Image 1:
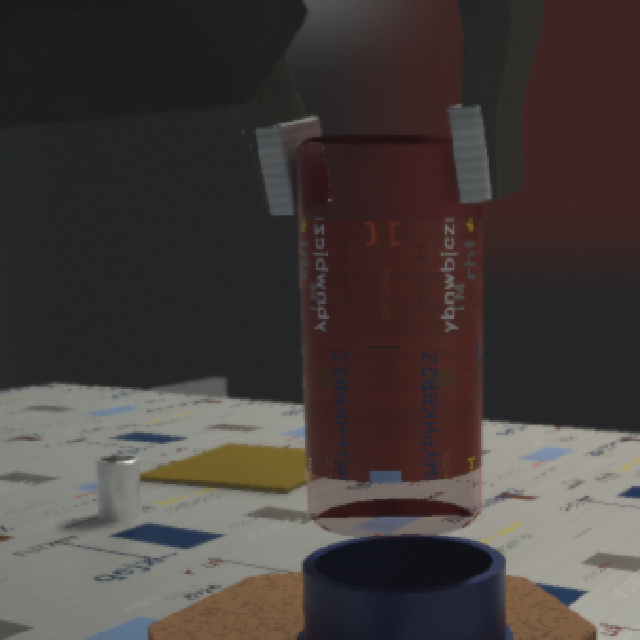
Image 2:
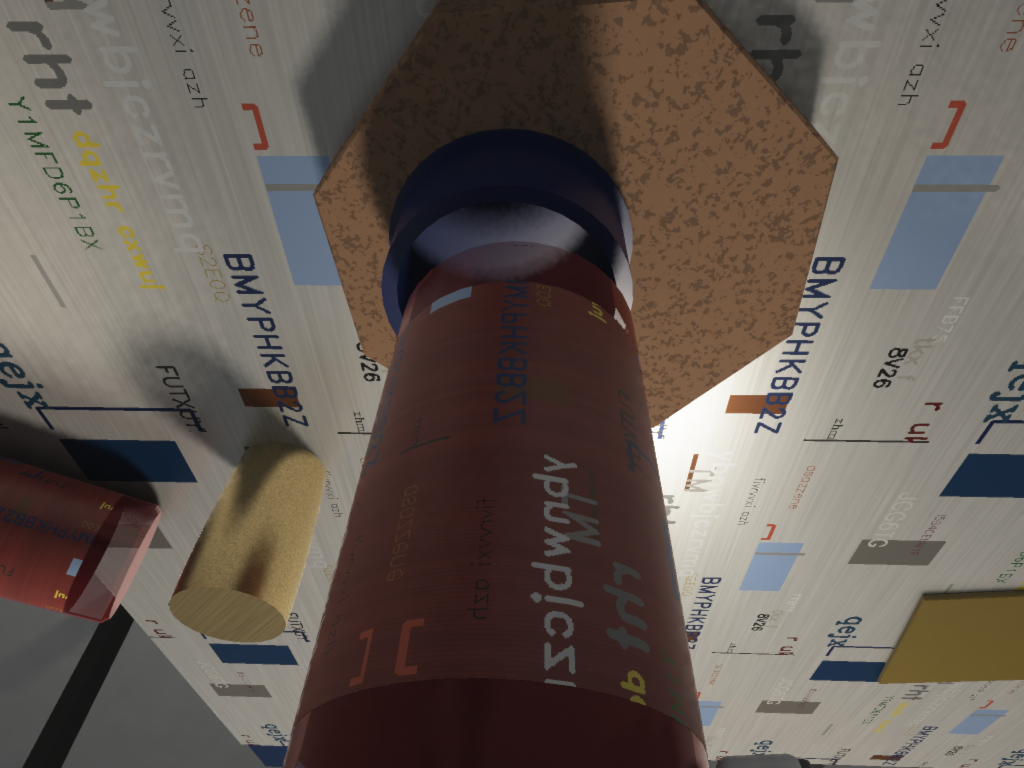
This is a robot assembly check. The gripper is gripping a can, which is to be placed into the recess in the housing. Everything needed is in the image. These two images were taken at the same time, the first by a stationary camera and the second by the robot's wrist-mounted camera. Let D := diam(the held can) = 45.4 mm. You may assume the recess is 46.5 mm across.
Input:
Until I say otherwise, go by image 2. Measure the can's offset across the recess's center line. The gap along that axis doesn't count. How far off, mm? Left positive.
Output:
-2.7 mm

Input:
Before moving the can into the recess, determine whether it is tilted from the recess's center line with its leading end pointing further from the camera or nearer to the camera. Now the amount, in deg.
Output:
0 degrees

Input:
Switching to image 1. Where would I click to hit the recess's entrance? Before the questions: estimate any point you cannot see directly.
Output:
[404, 561]

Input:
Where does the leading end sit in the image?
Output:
[395, 517]

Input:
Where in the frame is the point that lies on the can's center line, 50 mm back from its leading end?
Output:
[392, 325]

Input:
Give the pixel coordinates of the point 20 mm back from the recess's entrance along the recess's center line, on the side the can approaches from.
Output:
[403, 486]

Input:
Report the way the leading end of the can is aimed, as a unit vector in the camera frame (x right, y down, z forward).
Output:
[0.00, 0.98, 0.17]

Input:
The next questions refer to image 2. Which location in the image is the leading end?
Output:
[517, 337]

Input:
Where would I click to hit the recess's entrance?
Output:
[506, 302]

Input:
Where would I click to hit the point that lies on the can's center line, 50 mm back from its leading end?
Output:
[507, 557]

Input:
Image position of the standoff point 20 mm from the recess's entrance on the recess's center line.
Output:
[502, 364]

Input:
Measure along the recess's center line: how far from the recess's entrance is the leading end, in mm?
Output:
11.4 mm

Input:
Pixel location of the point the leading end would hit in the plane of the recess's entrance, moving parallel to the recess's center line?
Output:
[519, 303]

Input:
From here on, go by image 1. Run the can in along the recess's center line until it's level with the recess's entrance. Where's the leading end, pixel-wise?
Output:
[395, 559]
